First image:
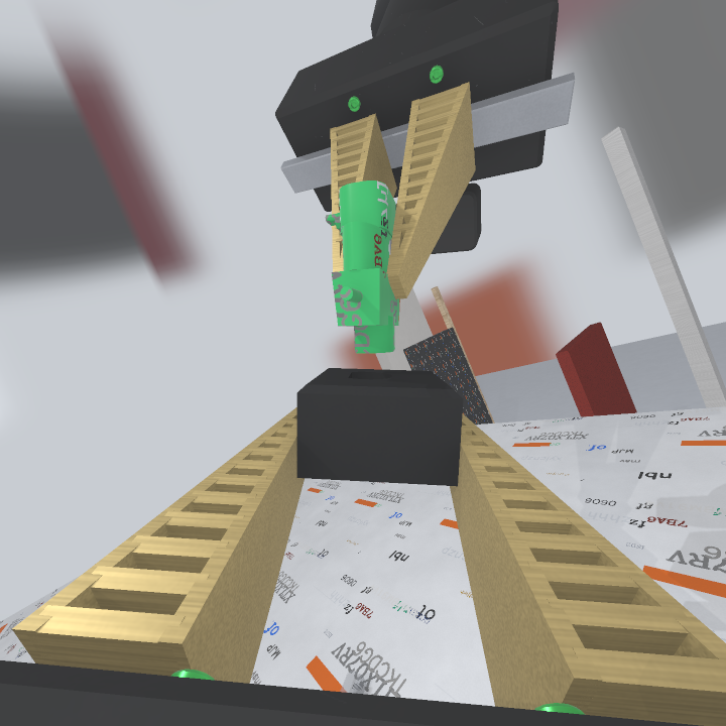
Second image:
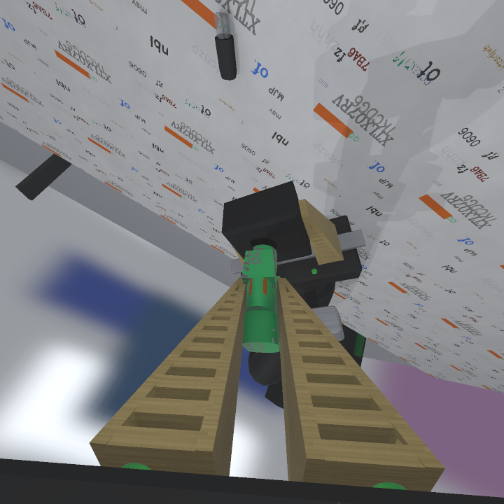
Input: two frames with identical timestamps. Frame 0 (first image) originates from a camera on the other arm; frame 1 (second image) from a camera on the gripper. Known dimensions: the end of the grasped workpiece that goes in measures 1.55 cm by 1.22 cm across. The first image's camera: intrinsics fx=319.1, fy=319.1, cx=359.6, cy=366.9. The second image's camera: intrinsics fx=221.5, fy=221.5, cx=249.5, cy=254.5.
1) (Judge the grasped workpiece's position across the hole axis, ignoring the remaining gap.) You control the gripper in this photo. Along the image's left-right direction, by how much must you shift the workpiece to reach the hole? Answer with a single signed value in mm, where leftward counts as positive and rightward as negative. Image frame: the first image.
+1.9 mm
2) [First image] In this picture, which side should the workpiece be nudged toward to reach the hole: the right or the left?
It should be nudged toward the left.
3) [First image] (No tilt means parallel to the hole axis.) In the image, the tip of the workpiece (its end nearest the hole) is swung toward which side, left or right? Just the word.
right
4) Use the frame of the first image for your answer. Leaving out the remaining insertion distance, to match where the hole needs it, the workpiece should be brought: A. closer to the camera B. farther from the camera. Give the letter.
A
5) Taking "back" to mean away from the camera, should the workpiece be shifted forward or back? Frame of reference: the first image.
forward
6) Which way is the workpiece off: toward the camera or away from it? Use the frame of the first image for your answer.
Away from the camera, 4.8 mm.
